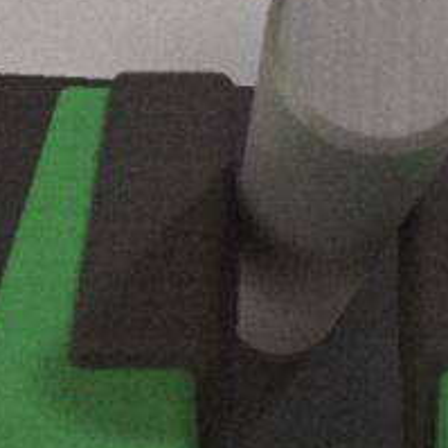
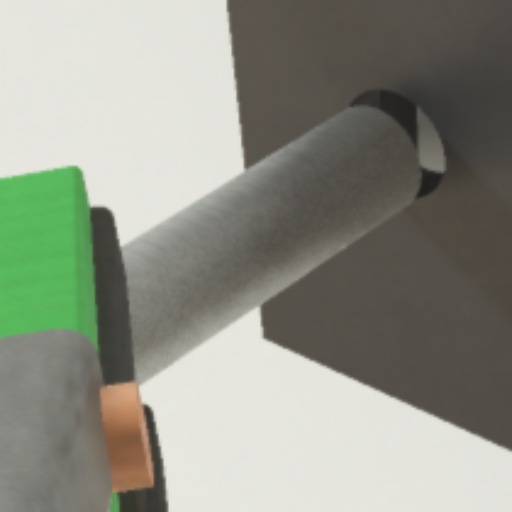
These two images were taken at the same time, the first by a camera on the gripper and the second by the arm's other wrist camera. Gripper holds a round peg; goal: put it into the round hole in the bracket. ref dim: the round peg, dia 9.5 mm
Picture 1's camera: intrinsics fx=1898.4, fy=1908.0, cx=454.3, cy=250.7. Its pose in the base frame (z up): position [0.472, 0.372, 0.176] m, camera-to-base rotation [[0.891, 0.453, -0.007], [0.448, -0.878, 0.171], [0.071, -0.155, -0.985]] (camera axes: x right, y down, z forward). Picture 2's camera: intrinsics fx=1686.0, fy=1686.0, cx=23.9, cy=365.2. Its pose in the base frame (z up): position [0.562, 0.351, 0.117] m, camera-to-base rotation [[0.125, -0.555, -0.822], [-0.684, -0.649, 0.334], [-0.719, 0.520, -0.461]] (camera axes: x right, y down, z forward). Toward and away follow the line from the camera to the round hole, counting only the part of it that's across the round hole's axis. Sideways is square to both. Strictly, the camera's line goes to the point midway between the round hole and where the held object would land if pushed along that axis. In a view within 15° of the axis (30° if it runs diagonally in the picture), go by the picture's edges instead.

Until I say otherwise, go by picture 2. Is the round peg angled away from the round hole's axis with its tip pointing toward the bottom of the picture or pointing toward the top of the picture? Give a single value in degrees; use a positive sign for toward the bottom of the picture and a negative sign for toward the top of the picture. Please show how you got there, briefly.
Tip at [378, 156]
20 mm back along its center line: [216, 260]
If it were straight, that would be at [218, 275]
The difference has a component of 13.2 px toward the top of the picture
At about 12.9 px/mm, that's 13.2 / 12.9 = 1.0 mm
Its tail end leans asin(1.0 / 20) = 3° that way, so its tip points toward the bottom of the picture
Final answer: +3
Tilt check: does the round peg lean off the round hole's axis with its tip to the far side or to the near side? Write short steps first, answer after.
If it were straight, the round peg would be seen about 49° from end-on
It's seen about 46° from end-on
Its tail end leans 49 - 46 = 3° to the near side, so its tip points to the far side
Final answer: far side
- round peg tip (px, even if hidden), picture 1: [281, 296]
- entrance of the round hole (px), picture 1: [282, 299]
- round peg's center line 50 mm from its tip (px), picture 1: [328, 177]
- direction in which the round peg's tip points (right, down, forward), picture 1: [-0.14, 0.15, 0.98]
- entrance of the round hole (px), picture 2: [394, 144]
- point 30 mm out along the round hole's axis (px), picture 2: [148, 327]
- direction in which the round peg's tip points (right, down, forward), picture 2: [0.73, -0.46, 0.50]
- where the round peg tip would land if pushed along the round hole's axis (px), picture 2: [394, 144]
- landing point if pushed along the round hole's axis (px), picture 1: [282, 299]
